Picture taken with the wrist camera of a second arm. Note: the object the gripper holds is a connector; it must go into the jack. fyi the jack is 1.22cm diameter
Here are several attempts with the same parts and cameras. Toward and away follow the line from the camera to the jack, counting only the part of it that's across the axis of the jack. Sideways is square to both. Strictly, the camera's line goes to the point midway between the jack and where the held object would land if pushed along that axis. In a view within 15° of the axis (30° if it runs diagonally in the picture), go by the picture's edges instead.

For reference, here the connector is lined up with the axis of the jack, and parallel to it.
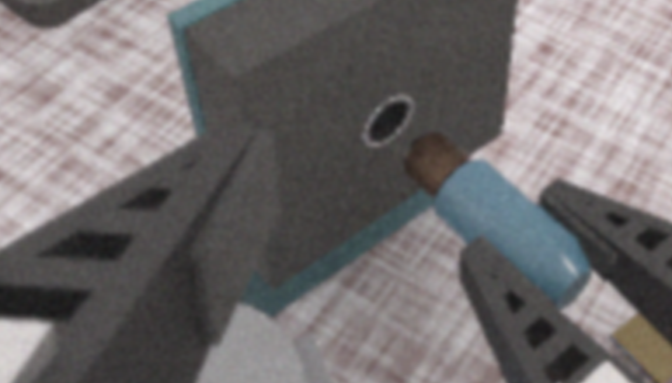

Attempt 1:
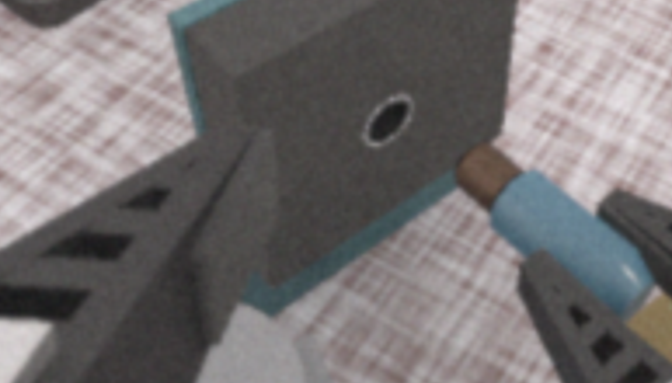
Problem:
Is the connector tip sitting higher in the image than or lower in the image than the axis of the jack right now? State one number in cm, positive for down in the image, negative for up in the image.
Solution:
-0.54

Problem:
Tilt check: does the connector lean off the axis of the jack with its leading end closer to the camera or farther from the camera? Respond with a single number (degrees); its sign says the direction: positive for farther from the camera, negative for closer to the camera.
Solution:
-0.7

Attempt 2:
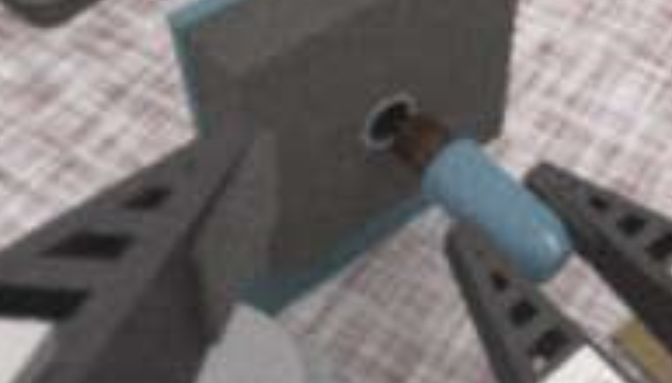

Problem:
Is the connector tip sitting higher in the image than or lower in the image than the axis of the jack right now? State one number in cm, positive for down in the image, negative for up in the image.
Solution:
-0.13

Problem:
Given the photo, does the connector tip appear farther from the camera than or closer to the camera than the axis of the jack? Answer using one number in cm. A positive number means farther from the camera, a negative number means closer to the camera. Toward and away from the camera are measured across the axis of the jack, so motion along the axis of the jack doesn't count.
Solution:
0.27

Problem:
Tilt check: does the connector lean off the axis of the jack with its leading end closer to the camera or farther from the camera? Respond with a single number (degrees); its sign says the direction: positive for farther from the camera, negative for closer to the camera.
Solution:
-2.7

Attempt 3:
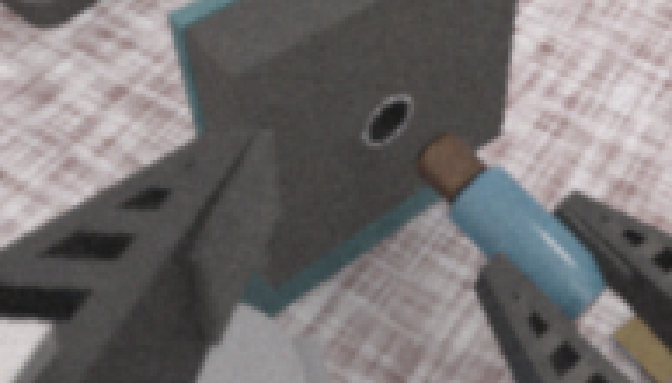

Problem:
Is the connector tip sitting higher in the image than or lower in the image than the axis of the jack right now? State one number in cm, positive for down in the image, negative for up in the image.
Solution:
-0.19

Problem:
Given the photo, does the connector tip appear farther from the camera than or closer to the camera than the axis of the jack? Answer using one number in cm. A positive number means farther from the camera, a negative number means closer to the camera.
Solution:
-0.39

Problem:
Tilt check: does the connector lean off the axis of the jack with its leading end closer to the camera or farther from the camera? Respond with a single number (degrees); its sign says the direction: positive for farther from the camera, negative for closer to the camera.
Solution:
-10.3

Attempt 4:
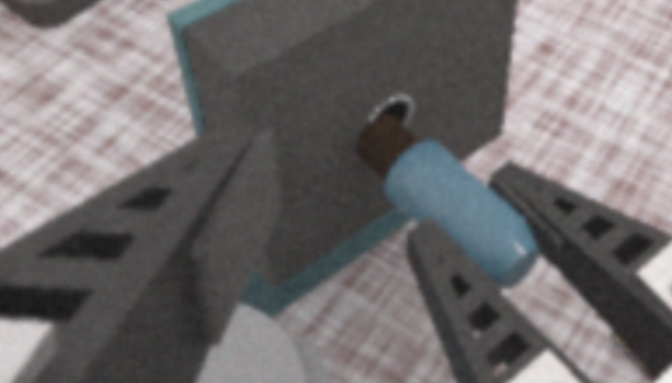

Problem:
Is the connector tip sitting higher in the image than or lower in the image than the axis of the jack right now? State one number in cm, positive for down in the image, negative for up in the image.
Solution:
0.43

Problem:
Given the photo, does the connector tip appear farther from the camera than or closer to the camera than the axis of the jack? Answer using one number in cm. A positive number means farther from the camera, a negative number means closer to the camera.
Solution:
-0.23

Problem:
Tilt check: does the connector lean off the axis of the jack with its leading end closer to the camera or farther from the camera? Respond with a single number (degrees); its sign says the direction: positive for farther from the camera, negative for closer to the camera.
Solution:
0.2
